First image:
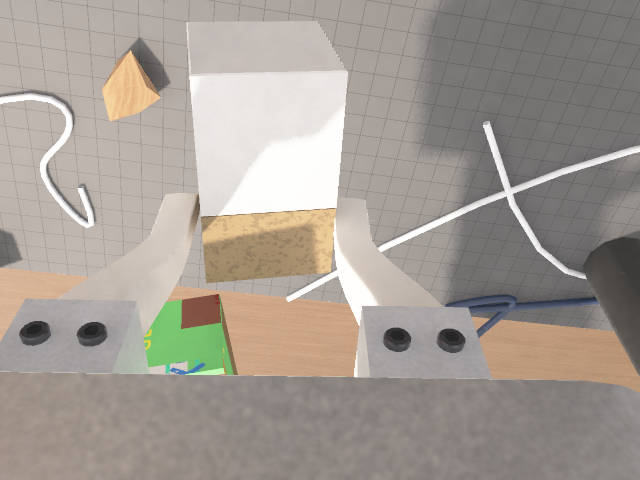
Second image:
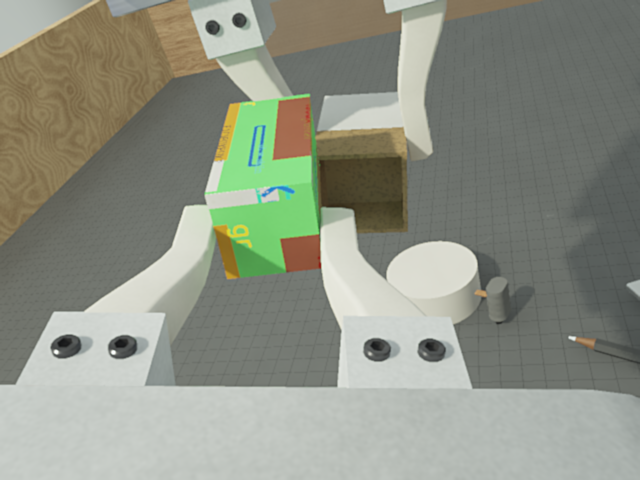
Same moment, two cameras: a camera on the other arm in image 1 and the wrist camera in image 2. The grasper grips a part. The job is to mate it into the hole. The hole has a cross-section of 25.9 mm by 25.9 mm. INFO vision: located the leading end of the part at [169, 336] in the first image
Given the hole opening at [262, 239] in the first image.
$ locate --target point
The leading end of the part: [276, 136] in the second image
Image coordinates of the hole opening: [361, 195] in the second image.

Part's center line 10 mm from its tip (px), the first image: [179, 366]
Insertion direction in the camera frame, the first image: [0.06, -0.79, -0.61]
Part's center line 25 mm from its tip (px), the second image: [272, 176]
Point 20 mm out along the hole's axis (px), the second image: [358, 230]
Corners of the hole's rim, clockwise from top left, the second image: [316, 160], [402, 156], [403, 228], [324, 230]
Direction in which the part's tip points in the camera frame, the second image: [-0.02, -0.56, 0.83]
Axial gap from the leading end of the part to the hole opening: 5.8 mm
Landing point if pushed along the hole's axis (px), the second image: [279, 127]
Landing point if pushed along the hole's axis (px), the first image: [166, 317]
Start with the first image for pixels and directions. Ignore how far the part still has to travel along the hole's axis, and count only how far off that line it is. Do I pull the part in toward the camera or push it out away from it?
Push it out away from the camera, 24.7 mm.
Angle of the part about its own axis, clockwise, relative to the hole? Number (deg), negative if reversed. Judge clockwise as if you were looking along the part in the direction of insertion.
-2
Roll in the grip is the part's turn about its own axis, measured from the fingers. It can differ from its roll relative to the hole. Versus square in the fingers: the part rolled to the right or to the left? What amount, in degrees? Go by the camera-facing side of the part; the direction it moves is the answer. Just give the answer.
9 degrees left
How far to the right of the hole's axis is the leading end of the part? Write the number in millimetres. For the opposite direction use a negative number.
-22.5
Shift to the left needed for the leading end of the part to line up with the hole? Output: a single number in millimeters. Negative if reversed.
-22.5
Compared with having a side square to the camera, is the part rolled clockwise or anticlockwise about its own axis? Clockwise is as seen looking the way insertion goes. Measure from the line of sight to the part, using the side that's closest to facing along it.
Anticlockwise
